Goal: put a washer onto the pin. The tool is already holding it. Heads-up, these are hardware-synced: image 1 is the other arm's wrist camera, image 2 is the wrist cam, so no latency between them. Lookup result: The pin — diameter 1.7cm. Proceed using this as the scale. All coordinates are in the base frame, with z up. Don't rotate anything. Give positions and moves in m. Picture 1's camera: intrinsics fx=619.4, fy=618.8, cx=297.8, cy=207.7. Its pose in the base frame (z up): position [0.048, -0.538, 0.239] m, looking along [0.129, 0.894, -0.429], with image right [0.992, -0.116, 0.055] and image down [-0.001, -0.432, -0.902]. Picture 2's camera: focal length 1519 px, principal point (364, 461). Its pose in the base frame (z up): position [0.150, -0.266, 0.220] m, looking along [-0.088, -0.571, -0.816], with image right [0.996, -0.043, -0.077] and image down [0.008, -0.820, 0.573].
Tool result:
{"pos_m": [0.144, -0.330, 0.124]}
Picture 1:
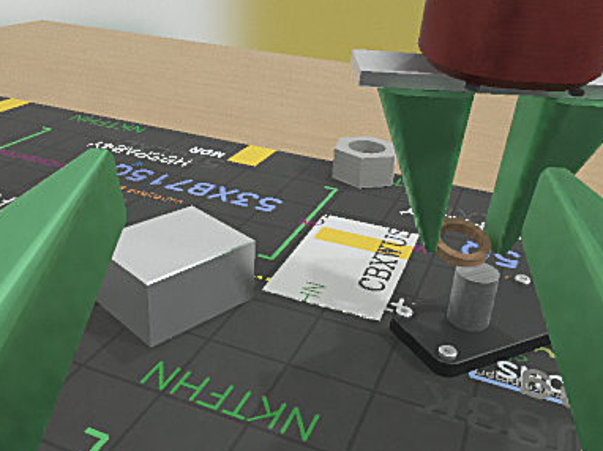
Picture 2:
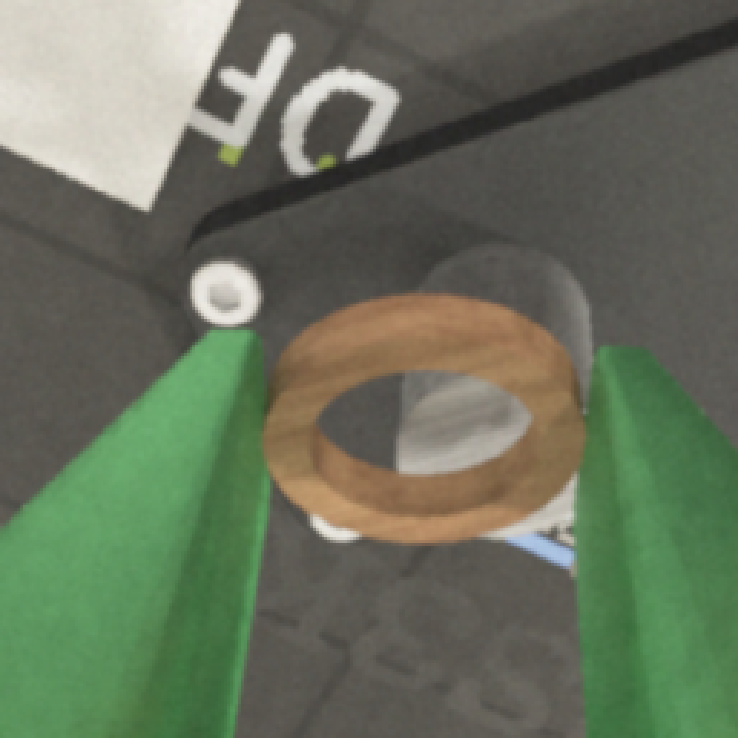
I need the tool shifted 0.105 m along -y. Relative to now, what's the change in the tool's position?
[0.000, -0.105, 0.000]
